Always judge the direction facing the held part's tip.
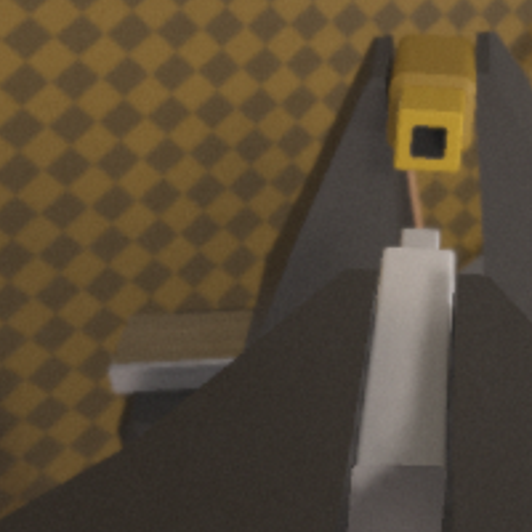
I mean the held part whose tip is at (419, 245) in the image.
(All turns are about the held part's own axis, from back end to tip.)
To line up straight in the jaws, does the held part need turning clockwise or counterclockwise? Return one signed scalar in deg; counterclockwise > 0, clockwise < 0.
0
